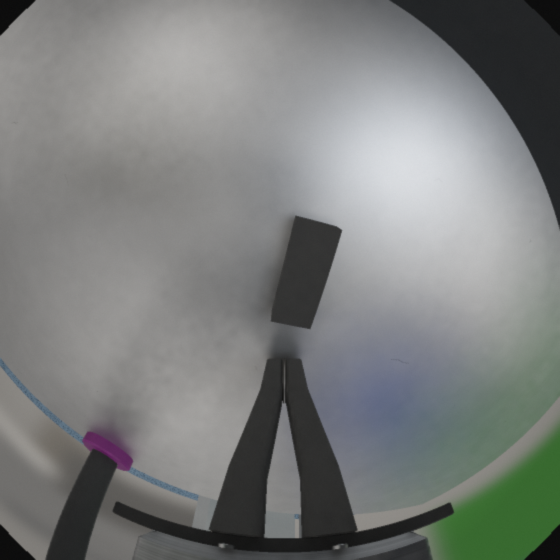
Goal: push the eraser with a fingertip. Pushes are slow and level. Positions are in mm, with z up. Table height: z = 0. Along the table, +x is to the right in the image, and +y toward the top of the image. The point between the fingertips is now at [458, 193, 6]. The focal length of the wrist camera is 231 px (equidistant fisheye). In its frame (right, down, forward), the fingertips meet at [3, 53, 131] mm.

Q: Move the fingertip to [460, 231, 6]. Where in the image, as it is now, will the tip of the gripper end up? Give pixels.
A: [288, 314]

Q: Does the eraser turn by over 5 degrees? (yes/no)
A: no

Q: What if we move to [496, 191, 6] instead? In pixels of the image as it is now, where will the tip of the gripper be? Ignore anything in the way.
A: [345, 370]

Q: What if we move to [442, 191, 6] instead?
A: [257, 371]

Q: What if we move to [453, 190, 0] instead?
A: [276, 367]

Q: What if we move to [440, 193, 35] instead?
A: [247, 406]
